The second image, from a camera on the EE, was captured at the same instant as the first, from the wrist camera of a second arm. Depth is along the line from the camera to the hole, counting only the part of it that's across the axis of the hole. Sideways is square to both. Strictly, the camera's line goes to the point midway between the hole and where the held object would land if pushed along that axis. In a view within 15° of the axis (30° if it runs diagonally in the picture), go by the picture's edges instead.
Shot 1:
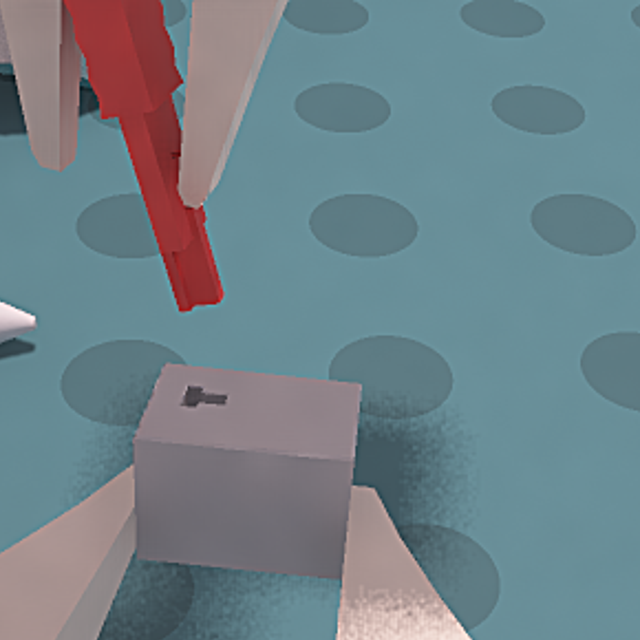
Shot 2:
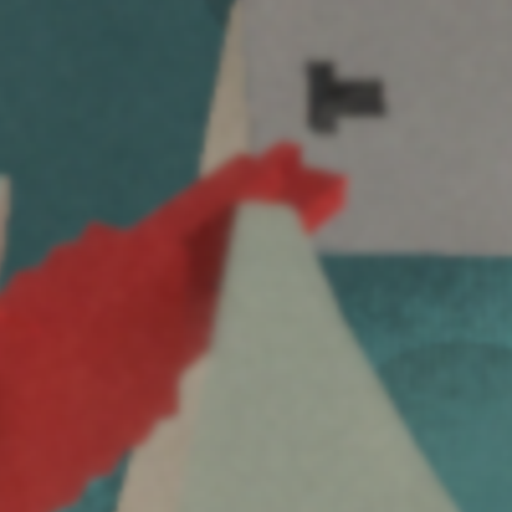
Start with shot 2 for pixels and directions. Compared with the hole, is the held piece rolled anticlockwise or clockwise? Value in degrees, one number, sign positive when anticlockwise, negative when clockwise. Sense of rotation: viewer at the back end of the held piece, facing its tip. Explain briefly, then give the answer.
Across its tip, its midline runs from (280, 173) to (347, 190)
Matched to the hole, that would run from (280, 177) to (347, 186)
So it's rolled about 8° clockwise
=> -8

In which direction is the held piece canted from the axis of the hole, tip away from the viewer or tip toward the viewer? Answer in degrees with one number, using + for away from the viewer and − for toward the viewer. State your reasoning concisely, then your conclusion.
Tip at (313, 181)
30 mm back along its center line: (37, 395)
If it were straight, that would be at (211, 397)
The difference has a component of 84.3 px away from the viewer
At about 19.46 px/mm, that's 84.3 / 19.46 = 4.3 mm
Its back end leans asin(4.3 / 30) = 8° that way, so its tip points toward the viewer
=> -8

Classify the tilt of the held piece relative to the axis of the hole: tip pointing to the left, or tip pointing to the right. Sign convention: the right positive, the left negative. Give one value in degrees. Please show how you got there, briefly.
Tip at (313, 181)
30 mm back along its center line: (37, 395)
If it were straight, that would be at (211, 397)
The difference has a component of 160.8 px to the left
At about 22.06 px/mm, that's 160.8 / 22.06 = 7.3 mm
Its back end leans asin(7.3 / 30) = 14° that way, so its tip points to the right
=> 14

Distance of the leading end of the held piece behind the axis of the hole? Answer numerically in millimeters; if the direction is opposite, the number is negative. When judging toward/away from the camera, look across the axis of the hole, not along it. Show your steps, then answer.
Shot 2: tip at (313, 181), hole at (345, 99)
Shot 1: tip at (203, 301), hole at (205, 397)
Let g be the gap along the axis, d the offset away from shot 2's camera, and s the offset to the right in shot 2
s ≈ 0.4 mm
In shot 2 it looks 4.9 mm out along the axis: 0.33 g + 0.94 d = 4.9
In shot 1 it looks 9.9 mm out along the axis: 0.88 g - 0.39 d - 0.28 s = 9.9
Solving: g = 11.8 mm, d = 1.1 mm
=> 1.1
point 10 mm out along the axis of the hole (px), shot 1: (206, 314)
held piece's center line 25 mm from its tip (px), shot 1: (128, 51)
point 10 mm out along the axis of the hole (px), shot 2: (320, 152)
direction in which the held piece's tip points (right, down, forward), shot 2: [0.37, -0.42, 0.83]
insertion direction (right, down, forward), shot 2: [0.09, -0.43, 0.90]
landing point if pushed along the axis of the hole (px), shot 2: (344, 117)
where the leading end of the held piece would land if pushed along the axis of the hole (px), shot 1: (202, 402)

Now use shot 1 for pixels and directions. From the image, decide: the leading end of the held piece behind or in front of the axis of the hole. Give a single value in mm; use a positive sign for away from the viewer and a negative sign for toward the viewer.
-1.1

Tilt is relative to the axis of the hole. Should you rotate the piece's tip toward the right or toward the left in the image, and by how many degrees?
Toward the left, 16°
